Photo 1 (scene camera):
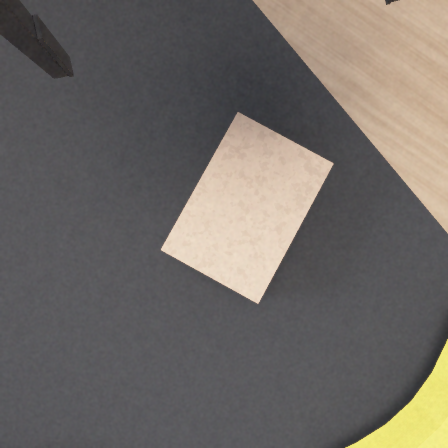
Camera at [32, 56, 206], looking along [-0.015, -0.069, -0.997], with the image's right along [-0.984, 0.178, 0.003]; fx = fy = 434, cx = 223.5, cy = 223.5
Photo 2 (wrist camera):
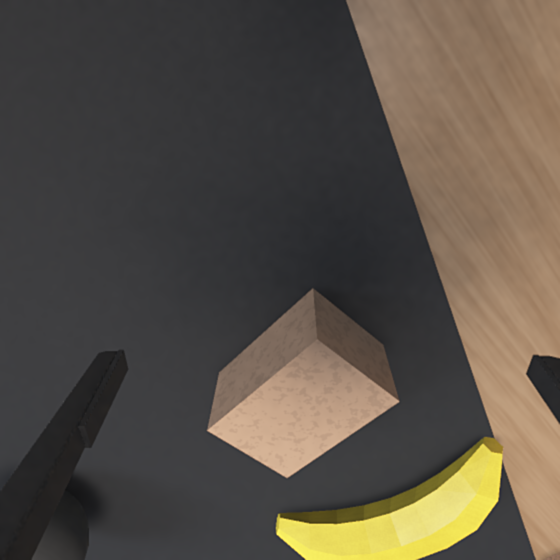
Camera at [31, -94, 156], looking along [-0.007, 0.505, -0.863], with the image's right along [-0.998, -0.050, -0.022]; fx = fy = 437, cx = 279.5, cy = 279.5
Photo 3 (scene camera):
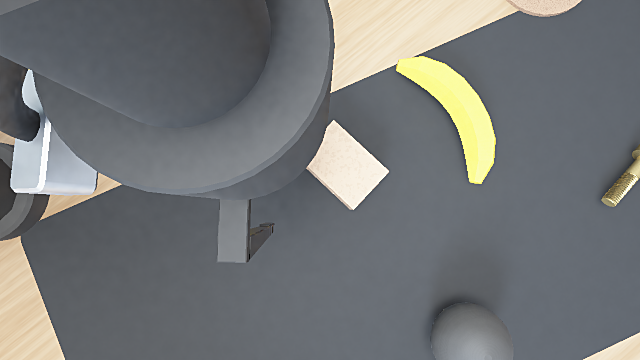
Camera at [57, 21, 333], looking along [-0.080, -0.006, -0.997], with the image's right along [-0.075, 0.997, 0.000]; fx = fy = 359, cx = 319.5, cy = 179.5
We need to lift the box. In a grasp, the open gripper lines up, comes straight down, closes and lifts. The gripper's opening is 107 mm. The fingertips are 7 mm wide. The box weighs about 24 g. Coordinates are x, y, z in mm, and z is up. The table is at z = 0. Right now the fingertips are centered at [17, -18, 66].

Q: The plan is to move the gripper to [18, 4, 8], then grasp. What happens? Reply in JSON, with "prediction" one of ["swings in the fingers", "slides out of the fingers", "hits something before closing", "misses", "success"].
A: {"prediction": "slides out of the fingers"}

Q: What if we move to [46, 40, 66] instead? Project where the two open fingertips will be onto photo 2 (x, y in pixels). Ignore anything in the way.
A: [60, 485] and [381, 491]

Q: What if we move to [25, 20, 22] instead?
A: [152, 358] and [422, 361]

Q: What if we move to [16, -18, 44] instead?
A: [150, 311] and [495, 315]
